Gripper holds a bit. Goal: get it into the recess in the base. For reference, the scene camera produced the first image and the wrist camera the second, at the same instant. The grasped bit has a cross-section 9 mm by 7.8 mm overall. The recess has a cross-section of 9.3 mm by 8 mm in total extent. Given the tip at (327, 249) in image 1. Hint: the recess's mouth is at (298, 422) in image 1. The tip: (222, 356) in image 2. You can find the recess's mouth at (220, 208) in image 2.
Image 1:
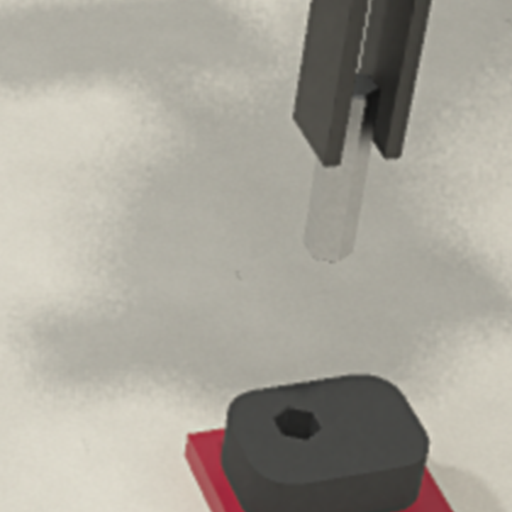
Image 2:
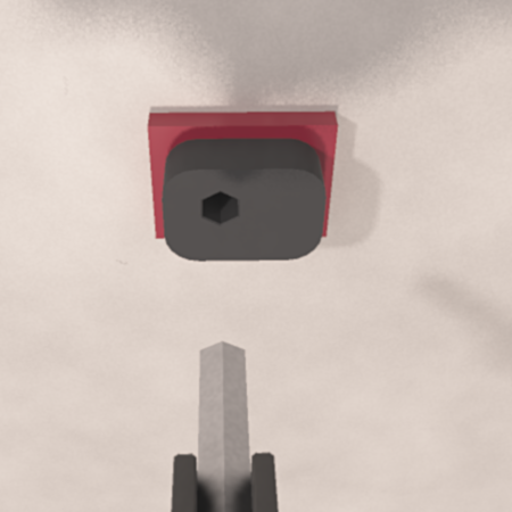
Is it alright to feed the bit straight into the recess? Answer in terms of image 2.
Yes. It's lined up and straight, so slide it straight in.

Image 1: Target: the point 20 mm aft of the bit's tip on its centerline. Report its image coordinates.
(342, 157)

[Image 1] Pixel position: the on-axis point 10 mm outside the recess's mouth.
(304, 383)

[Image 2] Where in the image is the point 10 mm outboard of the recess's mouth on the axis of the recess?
(220, 238)

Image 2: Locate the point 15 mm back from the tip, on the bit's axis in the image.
(223, 429)

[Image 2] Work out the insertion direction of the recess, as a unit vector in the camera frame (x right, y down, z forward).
[-0.02, -0.59, 0.81]

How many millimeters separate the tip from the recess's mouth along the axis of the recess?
41.6 mm

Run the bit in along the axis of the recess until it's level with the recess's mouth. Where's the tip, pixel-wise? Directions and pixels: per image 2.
(220, 208)

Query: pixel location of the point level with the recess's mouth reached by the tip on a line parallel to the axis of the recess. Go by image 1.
(298, 422)
